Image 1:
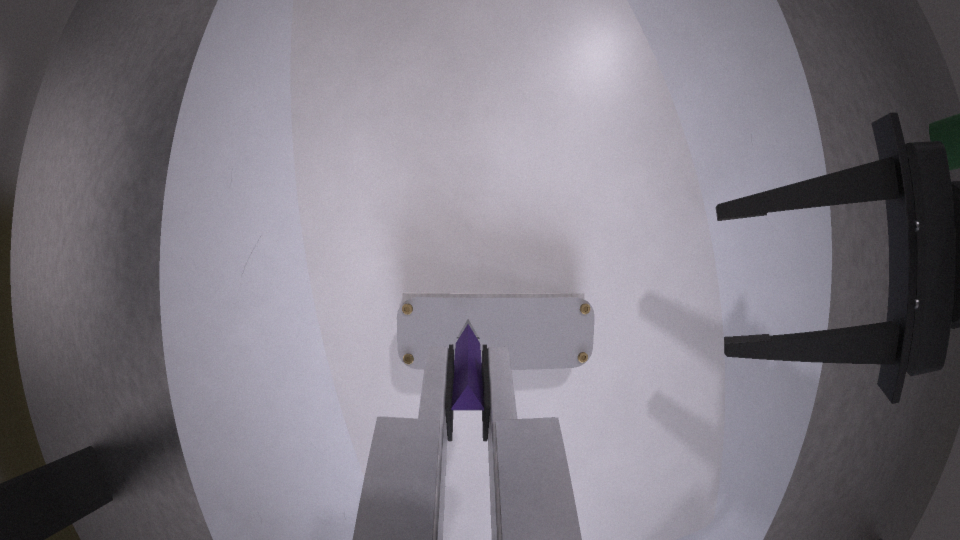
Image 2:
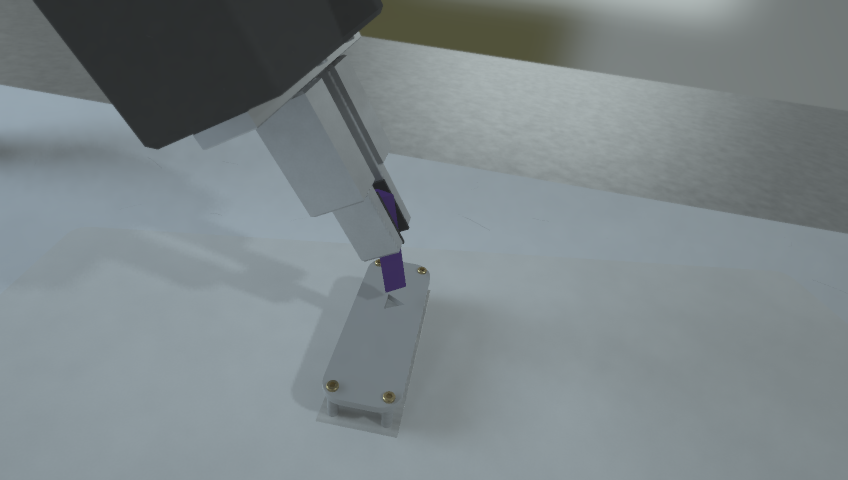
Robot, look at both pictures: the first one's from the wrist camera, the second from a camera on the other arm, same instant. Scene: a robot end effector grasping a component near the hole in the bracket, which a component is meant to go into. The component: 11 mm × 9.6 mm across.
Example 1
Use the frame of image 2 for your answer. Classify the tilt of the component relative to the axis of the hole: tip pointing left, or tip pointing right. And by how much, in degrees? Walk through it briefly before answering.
Tip at (394, 286)
50 mm back along its center line: (380, 201)
If it were straight, that would be at (401, 202)
The difference has a component of 20.5 px left
At about 2.22 px/mm, that's 20.5 / 2.22 = 9.2 mm
Its rear end leans asin(9.2 / 50) = 11° that way, so its tip points right
Answer: Right, 11 deg
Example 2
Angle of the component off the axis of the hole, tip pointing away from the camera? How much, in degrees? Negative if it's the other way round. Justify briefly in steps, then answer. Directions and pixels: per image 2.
Tip at (394, 286)
50 mm back along its center line: (380, 201)
If it were straight, that would be at (401, 202)
The difference has a component of 1.6 px farther from the camera
At about 1.18 px/mm, that's 1.6 / 1.18 = 1.4 mm
Its rear end leans asin(1.4 / 50) = 2° that way, so its tip points closer to the camera
Answer: -2
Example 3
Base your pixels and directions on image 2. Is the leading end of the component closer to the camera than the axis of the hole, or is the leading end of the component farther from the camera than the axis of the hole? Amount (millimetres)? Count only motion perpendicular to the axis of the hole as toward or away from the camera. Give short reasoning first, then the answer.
Tip at (394, 286), hole at (392, 302)
Gap along the axis ≈ 11.4 mm
Pushed straight in, it lands at (392, 302)
Its miss has a component of 0.0 px closer to the camera
Scale that way ≈ 1.33 px/mm
Offset = 0.0 / 1.33 = 0.0 mm
Answer: 0.0 mm
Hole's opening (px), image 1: (467, 332)
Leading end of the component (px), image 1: (467, 336)
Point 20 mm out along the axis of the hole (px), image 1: (467, 340)
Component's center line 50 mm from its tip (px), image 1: (467, 396)
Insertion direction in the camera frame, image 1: [0.00, -0.01, 1.00]
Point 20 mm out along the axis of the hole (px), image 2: (394, 273)
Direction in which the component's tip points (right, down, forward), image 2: [0.08, 0.82, 0.56]
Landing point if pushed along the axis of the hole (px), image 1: (468, 331)
